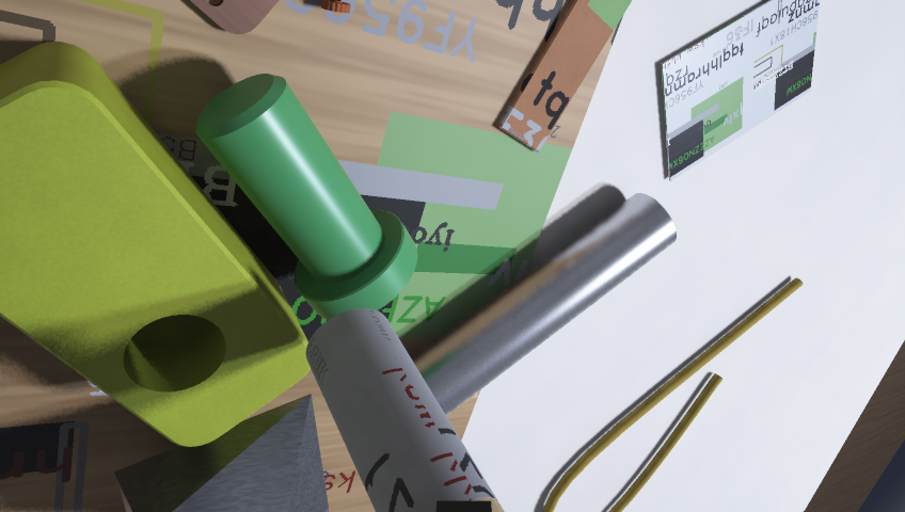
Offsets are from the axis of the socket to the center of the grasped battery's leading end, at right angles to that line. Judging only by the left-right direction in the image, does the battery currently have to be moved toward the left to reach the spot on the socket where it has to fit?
Yes
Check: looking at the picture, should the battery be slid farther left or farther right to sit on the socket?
Farther left
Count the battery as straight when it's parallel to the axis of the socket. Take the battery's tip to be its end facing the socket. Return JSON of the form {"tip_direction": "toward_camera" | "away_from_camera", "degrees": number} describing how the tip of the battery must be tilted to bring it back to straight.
{"tip_direction": "away_from_camera", "degrees": 10}
